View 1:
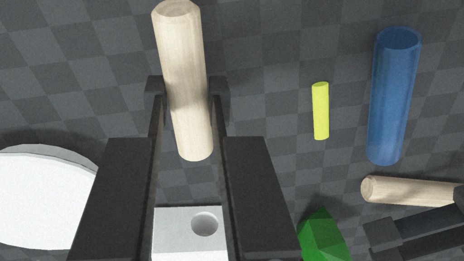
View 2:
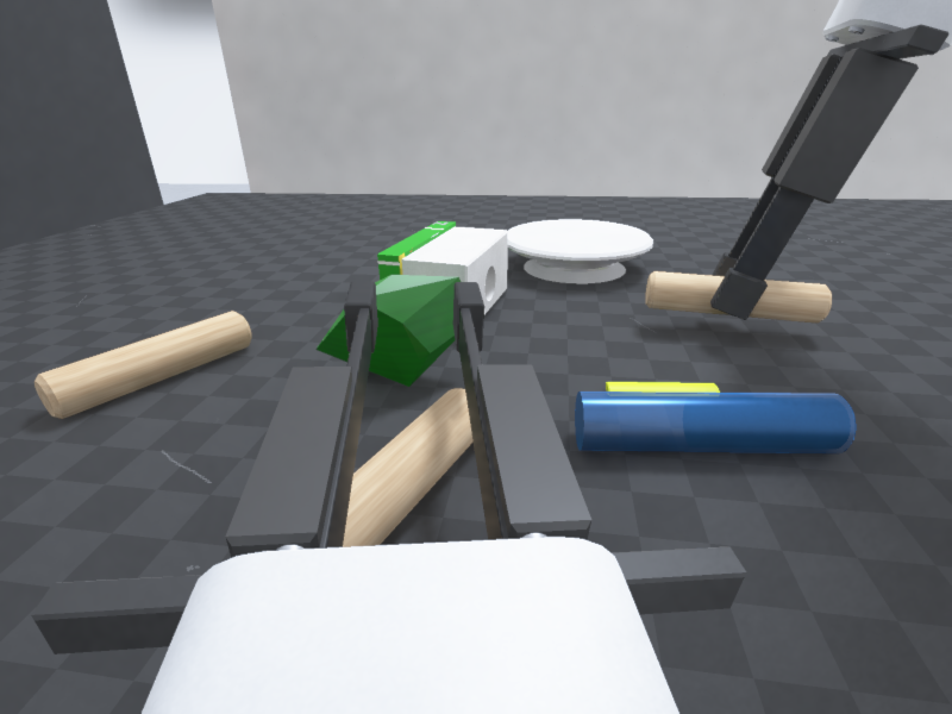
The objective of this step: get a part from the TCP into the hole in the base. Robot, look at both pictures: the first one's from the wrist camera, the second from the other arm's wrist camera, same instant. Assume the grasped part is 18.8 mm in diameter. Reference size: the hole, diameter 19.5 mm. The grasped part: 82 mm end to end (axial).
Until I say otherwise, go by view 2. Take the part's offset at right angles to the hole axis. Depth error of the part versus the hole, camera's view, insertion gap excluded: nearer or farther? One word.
farther
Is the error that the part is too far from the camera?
Yes
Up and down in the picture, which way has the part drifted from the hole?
Up
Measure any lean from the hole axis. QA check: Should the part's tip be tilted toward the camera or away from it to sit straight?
The tip should be tilted 6° away from the camera.
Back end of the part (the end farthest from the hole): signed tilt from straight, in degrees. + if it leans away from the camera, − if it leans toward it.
6°
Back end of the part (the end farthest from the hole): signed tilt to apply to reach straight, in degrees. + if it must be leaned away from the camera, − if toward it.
-6°
